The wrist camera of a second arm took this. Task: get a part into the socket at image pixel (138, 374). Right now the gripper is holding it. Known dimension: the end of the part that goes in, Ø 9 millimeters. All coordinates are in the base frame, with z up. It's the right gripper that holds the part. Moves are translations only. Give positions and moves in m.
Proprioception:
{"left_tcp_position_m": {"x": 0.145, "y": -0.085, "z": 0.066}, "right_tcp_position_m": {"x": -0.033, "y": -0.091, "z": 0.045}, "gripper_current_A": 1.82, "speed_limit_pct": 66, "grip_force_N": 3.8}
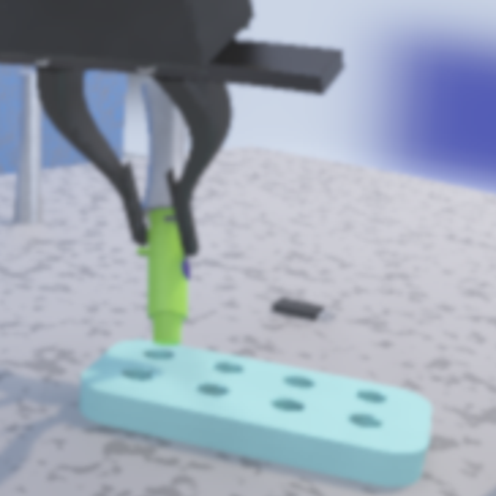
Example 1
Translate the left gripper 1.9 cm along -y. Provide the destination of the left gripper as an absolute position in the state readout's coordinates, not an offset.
{"x": 0.145, "y": -0.104, "z": 0.066}
